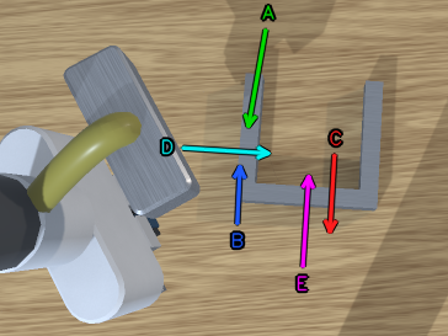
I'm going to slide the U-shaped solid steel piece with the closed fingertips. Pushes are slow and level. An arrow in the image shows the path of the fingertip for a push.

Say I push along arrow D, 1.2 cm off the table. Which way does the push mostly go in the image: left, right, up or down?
right

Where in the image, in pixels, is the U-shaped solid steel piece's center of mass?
(309, 157)

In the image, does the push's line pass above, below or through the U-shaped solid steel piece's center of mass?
Through it

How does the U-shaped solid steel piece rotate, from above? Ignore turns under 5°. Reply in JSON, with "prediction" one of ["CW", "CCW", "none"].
{"prediction": "none"}
